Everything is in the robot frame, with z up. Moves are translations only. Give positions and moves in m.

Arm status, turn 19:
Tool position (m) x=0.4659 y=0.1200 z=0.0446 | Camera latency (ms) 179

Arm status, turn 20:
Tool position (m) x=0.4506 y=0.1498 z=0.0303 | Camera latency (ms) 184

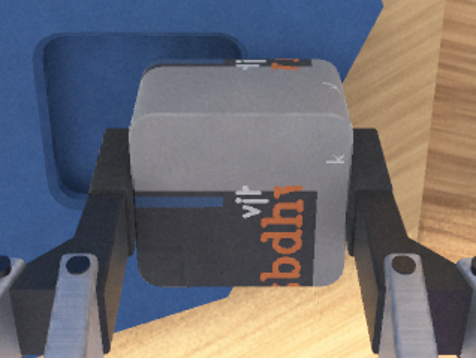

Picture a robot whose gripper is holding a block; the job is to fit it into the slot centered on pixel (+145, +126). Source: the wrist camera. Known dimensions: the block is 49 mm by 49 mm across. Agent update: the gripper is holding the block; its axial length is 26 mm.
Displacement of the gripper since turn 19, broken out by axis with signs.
x=-0.0153 y=0.0298 z=-0.0143

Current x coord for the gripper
0.4506 m
